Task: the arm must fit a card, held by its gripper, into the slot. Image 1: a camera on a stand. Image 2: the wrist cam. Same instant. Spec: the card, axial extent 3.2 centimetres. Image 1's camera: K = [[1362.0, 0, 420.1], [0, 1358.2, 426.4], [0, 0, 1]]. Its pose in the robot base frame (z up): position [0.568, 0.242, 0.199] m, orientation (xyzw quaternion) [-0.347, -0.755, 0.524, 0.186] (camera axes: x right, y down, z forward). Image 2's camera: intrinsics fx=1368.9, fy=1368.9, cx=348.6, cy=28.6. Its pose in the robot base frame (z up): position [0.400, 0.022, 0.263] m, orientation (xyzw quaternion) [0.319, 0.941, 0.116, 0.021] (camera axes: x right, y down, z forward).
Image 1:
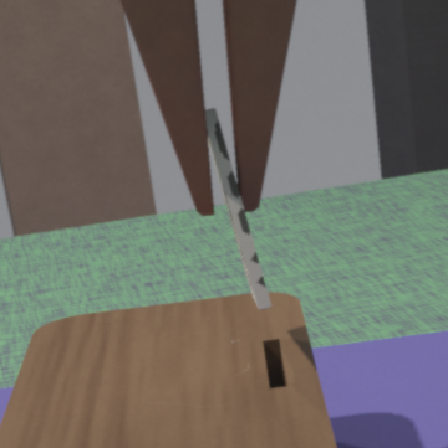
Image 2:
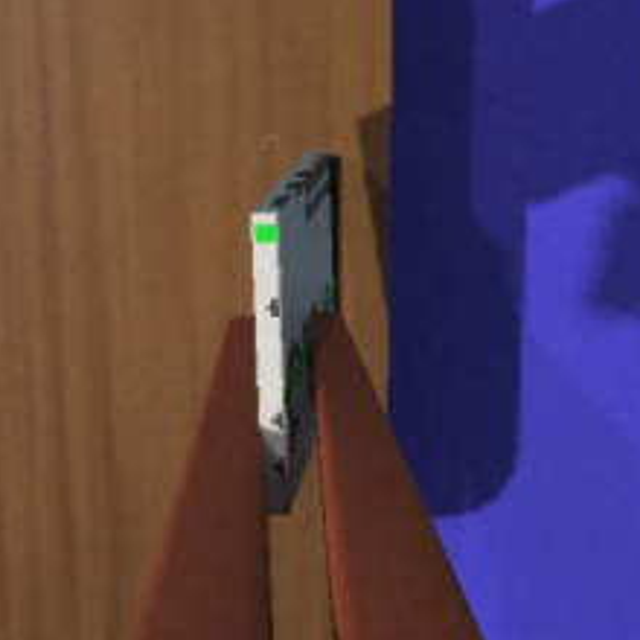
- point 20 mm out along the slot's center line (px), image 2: [331, 348]
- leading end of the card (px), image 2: [322, 267]
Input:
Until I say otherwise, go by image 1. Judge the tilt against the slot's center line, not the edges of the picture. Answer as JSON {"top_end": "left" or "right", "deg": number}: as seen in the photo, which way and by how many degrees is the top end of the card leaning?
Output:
{"top_end": "left", "deg": 8}
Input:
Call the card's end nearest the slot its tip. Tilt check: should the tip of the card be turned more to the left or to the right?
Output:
left
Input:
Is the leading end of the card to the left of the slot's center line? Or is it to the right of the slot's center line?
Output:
left
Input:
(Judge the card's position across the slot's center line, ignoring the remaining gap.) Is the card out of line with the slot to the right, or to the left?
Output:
left
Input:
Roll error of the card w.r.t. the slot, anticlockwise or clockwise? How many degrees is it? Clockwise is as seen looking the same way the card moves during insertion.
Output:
3° anticlockwise
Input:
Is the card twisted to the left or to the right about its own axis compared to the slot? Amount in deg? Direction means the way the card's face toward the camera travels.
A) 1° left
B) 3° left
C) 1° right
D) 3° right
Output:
D
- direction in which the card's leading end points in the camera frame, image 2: [0.11, -0.07, 0.99]
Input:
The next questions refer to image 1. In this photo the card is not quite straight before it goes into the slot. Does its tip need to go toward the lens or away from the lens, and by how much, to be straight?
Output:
Away from the lens, 10°
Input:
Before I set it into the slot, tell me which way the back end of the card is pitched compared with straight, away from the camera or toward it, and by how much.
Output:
Away from the camera by 10°
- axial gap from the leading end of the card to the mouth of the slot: 9.8 mm
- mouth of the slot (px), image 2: [327, 264]
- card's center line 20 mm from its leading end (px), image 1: [228, 183]
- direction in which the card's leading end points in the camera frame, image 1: [0.25, 0.94, 0.24]
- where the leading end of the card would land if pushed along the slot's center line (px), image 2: [320, 231]
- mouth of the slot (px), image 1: [274, 362]
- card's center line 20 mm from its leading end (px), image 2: [292, 322]
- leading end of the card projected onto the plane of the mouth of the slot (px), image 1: [268, 355]
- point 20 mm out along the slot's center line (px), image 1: [259, 246]
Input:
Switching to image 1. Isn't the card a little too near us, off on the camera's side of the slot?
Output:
No
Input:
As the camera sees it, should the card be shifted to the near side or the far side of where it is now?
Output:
the near side
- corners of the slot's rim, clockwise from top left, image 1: [262, 340], [279, 338], [288, 386], [269, 388]
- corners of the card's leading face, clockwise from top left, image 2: [307, 150], [328, 149], [336, 384], [316, 384]
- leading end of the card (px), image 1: [261, 301]
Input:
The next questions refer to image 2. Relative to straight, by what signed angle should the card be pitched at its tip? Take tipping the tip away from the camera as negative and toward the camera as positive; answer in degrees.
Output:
+10°
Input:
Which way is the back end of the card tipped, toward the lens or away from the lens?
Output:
Toward the lens
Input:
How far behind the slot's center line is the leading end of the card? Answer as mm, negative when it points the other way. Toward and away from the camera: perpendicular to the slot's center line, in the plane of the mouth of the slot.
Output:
-3.9
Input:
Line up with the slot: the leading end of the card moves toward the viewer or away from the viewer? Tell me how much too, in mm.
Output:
3.9 mm away
